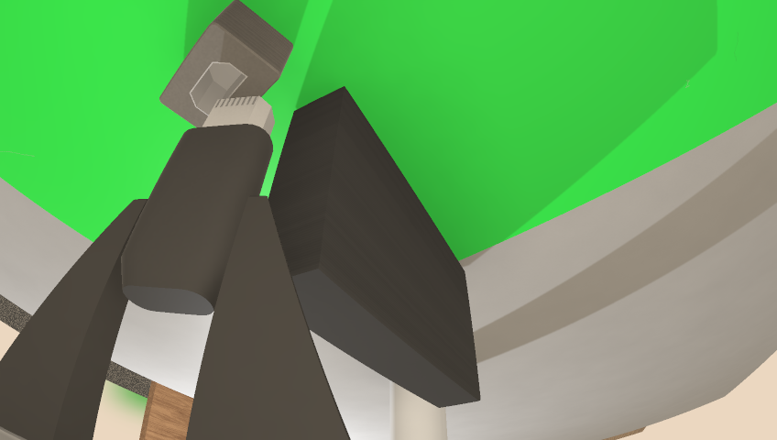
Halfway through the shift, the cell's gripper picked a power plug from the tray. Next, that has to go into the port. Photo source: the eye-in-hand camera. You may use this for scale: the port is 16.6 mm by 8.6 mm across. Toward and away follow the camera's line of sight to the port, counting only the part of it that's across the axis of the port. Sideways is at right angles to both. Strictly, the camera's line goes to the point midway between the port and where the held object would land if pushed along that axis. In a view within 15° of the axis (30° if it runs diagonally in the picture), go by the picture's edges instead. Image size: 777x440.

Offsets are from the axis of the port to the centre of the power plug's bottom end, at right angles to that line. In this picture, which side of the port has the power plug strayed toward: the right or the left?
It has strayed toward the right.

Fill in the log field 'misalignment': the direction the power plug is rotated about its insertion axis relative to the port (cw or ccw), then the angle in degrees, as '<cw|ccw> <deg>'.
cw 42

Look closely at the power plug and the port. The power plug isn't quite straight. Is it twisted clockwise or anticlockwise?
clockwise

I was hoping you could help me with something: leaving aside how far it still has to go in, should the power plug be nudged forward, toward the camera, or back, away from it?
forward

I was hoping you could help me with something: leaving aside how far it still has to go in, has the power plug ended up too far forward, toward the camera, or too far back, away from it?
back
